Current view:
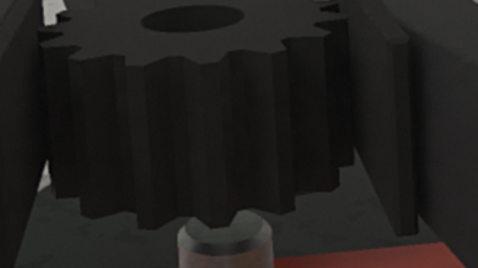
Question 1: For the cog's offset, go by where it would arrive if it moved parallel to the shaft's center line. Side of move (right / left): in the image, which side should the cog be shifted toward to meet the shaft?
Right

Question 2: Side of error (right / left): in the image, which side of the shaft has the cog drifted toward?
Left

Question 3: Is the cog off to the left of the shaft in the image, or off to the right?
It's off to the left.
